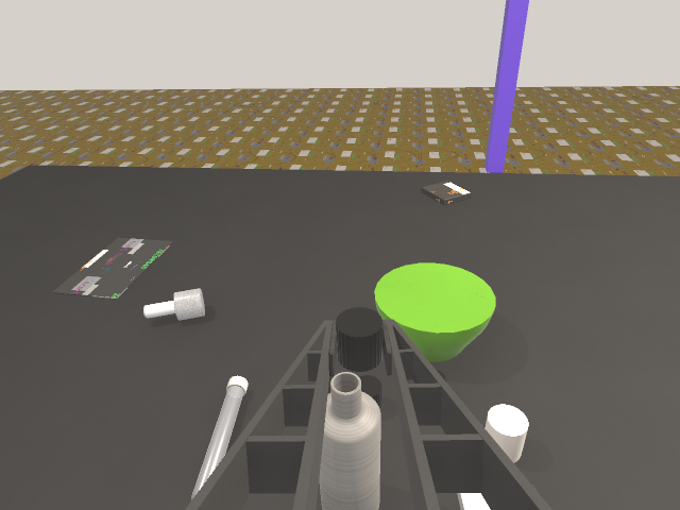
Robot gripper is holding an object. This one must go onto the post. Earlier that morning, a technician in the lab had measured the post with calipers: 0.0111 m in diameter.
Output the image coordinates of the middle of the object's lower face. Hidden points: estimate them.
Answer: (359, 355)
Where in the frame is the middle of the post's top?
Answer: (345, 382)
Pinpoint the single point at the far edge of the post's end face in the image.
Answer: (345, 371)
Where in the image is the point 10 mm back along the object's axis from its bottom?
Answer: (359, 333)
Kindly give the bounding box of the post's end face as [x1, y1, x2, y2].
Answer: [330, 371, 361, 394]
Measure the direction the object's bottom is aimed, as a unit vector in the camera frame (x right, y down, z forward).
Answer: [0.03, 0.86, 0.51]
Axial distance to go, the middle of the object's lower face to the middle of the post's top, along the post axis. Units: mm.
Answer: 14.0 mm
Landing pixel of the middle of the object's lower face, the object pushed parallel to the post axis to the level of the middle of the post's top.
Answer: (360, 385)
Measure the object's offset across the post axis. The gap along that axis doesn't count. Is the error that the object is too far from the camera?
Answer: No
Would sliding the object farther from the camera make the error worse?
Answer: No
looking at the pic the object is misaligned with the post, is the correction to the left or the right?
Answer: to the left
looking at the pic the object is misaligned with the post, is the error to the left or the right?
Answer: to the right
